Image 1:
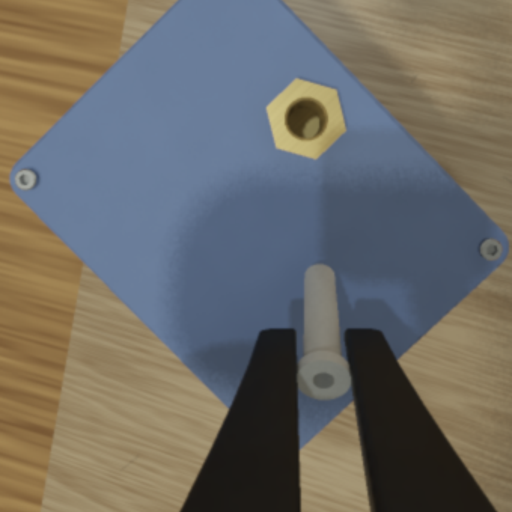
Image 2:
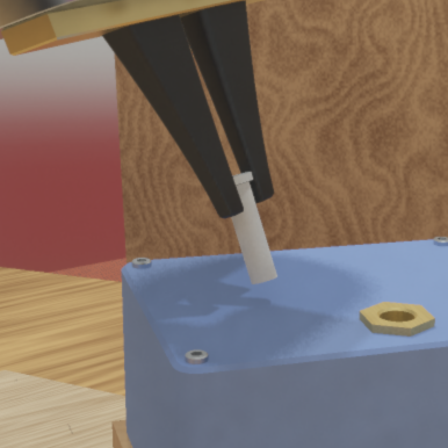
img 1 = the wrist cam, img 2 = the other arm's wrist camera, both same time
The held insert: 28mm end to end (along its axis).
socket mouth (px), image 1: [306, 119]
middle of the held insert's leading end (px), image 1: [319, 276]
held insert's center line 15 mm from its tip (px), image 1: [321, 324]
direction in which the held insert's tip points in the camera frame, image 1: [0.05, -0.39, 0.92]
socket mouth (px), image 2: [397, 314]
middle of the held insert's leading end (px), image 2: [264, 280]
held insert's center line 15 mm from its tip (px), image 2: [247, 224]
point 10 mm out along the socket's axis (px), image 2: [398, 277]
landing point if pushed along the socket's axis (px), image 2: [264, 293]
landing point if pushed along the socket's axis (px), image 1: [318, 271]
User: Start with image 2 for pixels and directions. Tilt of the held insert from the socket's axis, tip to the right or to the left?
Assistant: right
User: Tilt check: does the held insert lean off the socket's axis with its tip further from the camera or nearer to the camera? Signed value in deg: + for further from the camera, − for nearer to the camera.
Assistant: -11
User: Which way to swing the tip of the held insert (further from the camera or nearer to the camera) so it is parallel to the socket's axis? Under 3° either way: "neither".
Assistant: further
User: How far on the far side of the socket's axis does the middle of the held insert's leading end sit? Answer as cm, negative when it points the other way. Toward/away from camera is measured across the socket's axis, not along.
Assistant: 1.30
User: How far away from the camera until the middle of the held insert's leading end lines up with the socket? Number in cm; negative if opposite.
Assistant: -1.30
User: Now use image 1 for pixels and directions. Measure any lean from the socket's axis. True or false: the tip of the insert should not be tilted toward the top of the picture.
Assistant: True
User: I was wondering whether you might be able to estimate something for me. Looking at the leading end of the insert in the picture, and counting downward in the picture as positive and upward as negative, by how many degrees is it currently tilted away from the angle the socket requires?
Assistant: -21°
